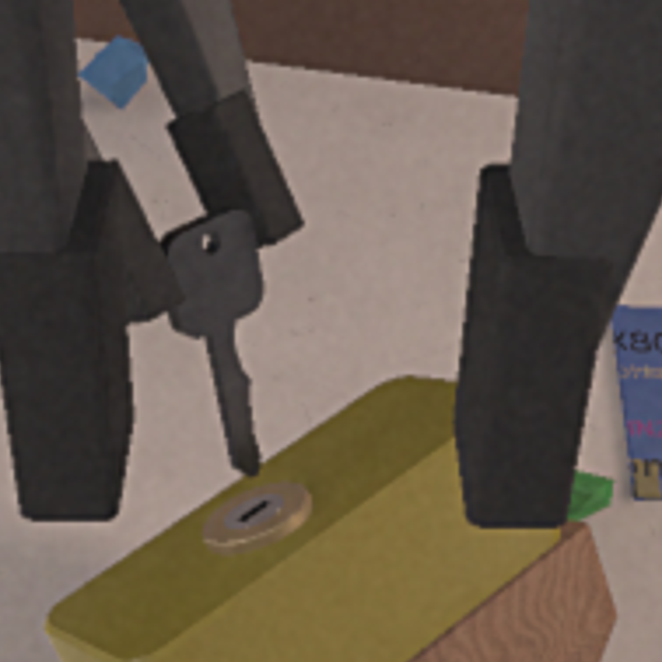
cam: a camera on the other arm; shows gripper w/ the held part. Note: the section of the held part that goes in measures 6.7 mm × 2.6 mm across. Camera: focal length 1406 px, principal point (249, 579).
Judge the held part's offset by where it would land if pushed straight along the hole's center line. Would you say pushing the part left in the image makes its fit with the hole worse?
No
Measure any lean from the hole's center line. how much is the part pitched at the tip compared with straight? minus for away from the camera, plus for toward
-7°
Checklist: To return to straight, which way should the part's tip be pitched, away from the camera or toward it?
The tip should be pitched 7° toward the camera.
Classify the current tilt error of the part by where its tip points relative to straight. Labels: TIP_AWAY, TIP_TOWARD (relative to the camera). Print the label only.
TIP_AWAY
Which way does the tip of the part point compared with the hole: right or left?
Left
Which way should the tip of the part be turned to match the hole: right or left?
Right
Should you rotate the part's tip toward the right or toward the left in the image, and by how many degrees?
Toward the right, 11°
